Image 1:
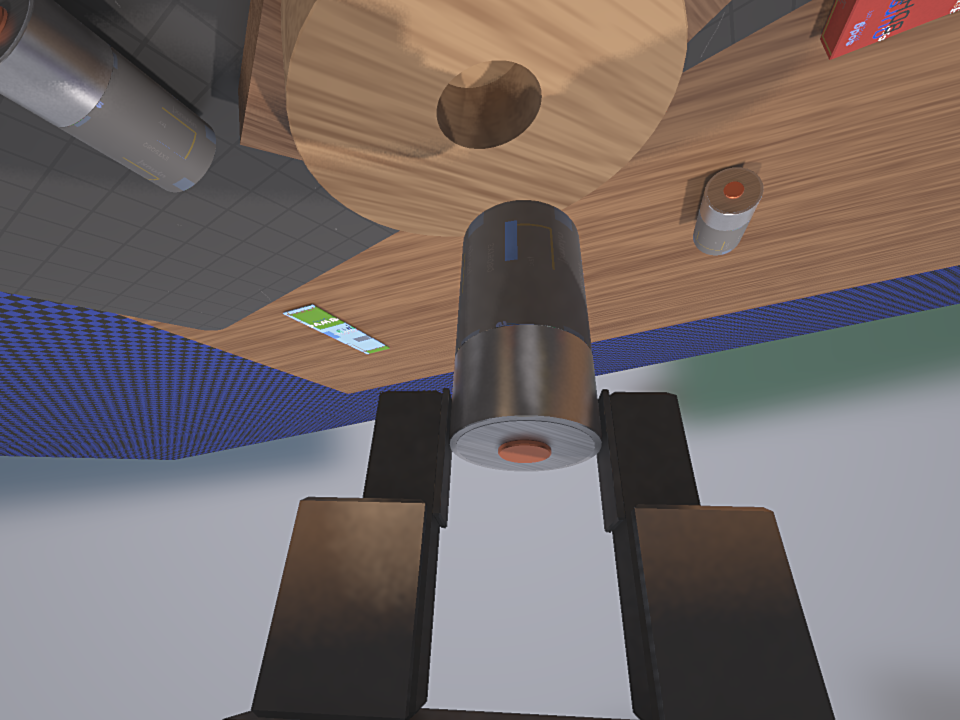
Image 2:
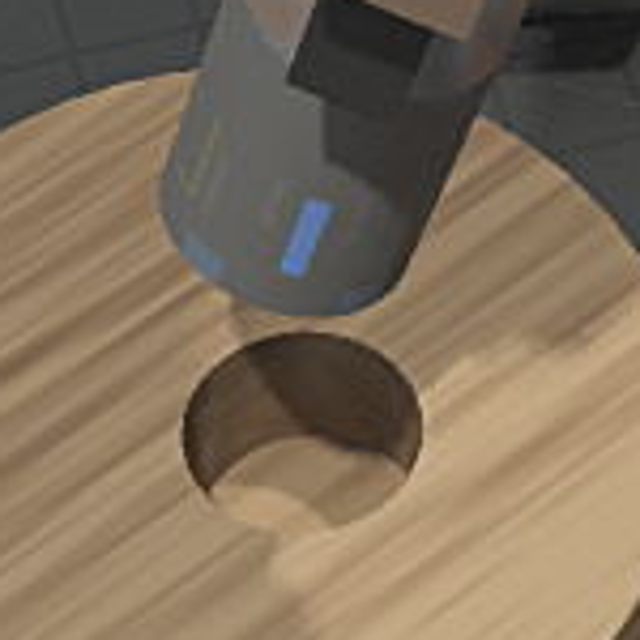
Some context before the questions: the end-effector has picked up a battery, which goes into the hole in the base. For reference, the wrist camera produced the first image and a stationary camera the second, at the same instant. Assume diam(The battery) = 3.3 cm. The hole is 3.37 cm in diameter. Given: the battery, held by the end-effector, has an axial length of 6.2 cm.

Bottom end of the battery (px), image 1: (520, 246)
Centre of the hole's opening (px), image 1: (489, 109)
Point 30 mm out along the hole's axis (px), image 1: (506, 190)
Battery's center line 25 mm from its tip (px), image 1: (521, 316)
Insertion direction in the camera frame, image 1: [-0.16, -0.96, 0.25]
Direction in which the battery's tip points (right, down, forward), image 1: [0.04, -0.86, 0.51]
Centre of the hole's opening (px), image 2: (302, 430)
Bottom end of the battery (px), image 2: (285, 218)
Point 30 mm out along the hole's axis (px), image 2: (289, 304)
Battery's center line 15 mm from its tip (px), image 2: (318, 138)
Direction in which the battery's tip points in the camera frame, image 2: [-0.29, 0.60, 0.75]
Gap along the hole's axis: 50 mm
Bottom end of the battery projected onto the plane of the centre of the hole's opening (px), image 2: (307, 434)
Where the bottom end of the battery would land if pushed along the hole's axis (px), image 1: (490, 107)

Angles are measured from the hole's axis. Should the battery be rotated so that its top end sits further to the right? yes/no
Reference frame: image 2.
no

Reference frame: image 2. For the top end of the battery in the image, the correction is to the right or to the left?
left

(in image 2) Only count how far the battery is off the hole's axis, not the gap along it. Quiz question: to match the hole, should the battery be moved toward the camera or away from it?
Away from it

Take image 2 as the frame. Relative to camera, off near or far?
Near

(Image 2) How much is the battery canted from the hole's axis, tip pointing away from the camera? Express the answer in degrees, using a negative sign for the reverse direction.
-4

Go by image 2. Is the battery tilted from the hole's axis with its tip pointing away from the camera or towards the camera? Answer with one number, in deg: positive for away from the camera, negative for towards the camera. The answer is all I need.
-4
